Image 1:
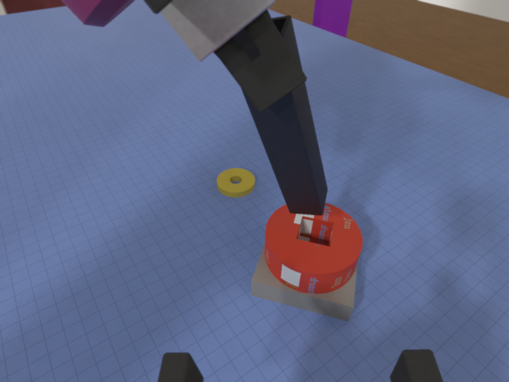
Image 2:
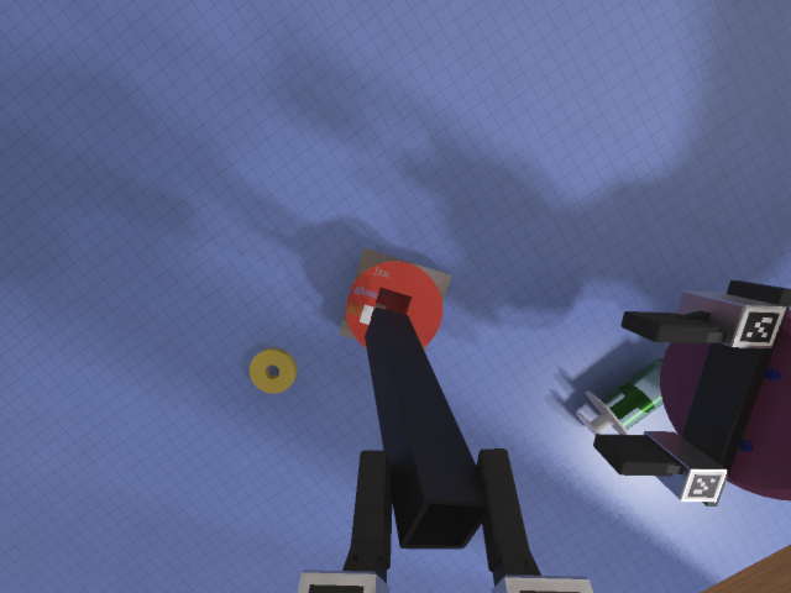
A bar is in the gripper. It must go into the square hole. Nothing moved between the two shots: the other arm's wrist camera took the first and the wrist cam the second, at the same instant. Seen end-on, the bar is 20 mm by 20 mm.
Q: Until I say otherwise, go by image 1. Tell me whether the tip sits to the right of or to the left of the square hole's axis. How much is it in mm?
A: 7.2 mm left
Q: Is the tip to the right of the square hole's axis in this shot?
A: no
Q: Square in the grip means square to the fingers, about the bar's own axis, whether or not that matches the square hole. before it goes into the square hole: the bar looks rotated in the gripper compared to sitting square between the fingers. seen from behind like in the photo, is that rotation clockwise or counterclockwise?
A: clockwise
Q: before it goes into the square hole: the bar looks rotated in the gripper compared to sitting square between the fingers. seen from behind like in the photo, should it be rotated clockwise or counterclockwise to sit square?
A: counterclockwise
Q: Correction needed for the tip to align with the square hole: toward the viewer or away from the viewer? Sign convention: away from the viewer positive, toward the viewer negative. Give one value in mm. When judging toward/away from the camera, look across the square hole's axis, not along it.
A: -0.4
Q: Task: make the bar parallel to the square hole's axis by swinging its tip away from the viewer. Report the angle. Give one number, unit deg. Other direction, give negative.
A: -14
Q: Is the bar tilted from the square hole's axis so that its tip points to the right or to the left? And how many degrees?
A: 14 degrees right
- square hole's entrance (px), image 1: (315, 230)
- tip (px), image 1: (308, 200)
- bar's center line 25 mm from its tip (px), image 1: (300, 173)
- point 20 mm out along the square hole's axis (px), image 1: (319, 208)
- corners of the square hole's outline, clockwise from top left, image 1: (302, 215), (333, 222), (329, 246), (296, 238)
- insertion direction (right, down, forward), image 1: [0.00, 0.74, 0.67]
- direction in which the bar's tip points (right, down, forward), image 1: [0.29, 0.58, 0.76]
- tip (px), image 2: (386, 326)
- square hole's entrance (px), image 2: (391, 307)
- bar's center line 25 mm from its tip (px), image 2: (394, 352)
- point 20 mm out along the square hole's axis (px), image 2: (390, 313)
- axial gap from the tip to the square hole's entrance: 24.2 mm
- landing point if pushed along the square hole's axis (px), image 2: (387, 318)
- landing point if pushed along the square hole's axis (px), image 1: (304, 227)
